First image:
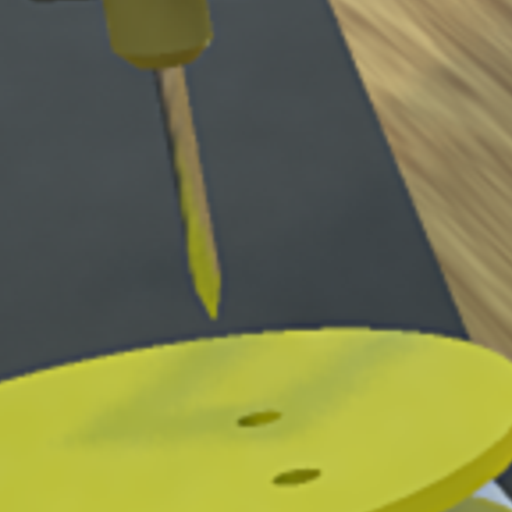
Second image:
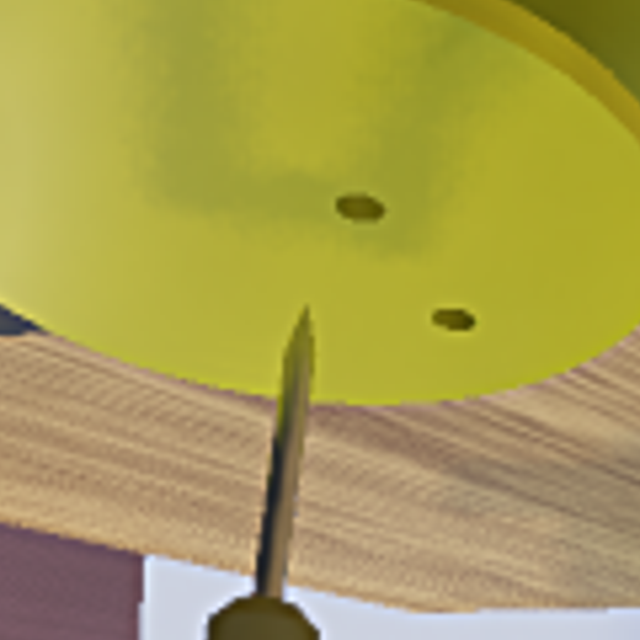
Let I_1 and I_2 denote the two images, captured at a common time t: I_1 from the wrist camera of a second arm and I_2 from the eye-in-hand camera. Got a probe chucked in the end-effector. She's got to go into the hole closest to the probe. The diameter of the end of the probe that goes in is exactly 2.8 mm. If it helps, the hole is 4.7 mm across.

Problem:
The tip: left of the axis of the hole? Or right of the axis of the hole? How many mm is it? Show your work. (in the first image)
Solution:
Tip at [213, 318], hole at [259, 418]
Gap along the axis ≈ 11.1 mm
Pushed straight in, it lands at [233, 417]
Its miss has a component of 25.4 px left
Scale that way ≈ 9.89 px/mm
Offset = 25.4 / 9.89 = 2.6 mm
=> Left, 2.6 mm
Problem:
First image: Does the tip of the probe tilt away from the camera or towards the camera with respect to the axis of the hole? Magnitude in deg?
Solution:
Away, 4°
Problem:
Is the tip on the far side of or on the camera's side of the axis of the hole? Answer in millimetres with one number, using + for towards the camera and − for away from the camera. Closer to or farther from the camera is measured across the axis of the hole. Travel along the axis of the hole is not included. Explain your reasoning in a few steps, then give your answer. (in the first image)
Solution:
The first image: tip at [213, 318], hole at [259, 418]
The second image: tip at [306, 307], hole at [359, 208]
Let g be the gap along the axis, d the offset away from the first image's camera, and s the offset to the right in the first image
s ≈ -2.6 mm
In the first image it looks 11.2 mm out along the axis: 0.96 g + 0.29 d = 11.2
In the second image it looks 9.2 mm out along the axis: 0.86 g - 0.45 d - 0.21 s = 9.2
Solving: g = 11.1 mm, d = 1.9 mm
=> -1.9
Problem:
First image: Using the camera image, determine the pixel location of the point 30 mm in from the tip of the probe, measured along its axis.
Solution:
[161, 38]
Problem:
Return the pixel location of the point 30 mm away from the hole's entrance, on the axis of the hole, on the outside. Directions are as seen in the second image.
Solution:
[307, 513]
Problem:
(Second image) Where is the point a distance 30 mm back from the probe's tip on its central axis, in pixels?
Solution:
[263, 631]
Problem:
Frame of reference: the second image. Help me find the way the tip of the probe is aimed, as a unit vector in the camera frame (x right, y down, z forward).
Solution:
[0.13, -0.97, 0.18]
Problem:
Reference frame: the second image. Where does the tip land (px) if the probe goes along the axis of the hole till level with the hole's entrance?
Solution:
[325, 198]
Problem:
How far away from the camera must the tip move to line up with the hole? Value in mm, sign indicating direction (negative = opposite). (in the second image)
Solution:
+0.8
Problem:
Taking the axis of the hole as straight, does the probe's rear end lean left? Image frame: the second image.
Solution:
No
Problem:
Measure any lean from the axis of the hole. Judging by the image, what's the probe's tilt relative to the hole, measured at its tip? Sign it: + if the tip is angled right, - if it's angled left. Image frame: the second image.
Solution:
-2°
